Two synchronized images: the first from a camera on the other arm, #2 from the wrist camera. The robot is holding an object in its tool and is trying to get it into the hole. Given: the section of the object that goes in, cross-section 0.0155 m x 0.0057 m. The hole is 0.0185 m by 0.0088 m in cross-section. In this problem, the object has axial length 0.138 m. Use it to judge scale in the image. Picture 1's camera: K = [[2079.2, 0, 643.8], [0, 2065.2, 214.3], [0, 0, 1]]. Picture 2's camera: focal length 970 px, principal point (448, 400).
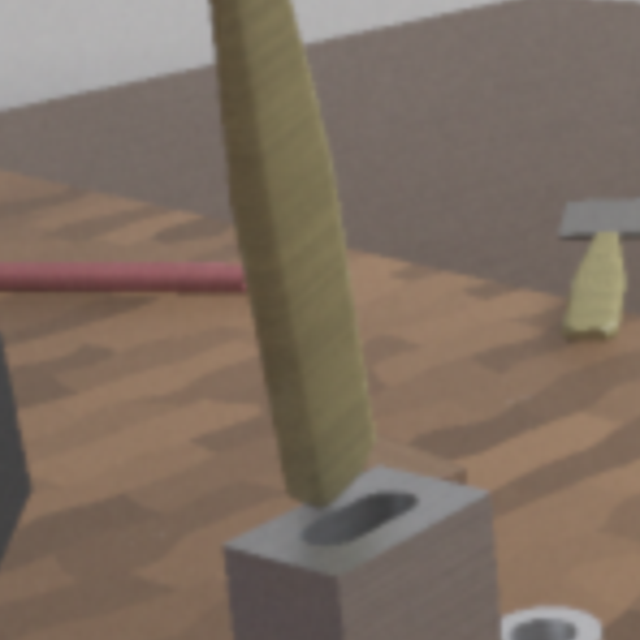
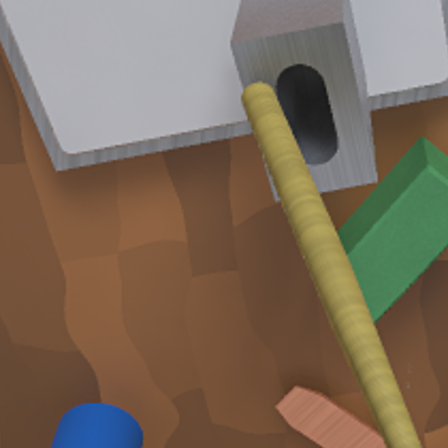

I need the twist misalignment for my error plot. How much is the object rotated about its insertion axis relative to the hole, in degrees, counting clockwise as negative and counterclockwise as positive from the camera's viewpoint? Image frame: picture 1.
3°
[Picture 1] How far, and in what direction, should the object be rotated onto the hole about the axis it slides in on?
3 degrees clockwise
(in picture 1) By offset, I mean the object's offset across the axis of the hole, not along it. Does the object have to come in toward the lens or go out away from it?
in
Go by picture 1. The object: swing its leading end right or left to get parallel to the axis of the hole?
left
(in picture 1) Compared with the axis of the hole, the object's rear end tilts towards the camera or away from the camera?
towards
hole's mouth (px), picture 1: (359, 517)
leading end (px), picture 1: (335, 485)
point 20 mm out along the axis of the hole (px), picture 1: (345, 371)
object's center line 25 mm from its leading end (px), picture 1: (309, 340)
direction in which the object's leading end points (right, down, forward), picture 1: [0.04, 0.81, 0.59]
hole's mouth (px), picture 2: (307, 116)
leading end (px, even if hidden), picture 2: (261, 107)
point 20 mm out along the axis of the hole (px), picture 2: (306, 160)
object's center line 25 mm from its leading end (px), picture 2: (298, 195)
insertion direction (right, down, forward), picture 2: [-0.11, -0.59, 0.80]
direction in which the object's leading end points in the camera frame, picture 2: [-0.35, -0.74, 0.58]
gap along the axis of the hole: 1.6 mm
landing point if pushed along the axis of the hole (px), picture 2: (261, 104)
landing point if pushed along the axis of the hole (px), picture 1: (336, 497)
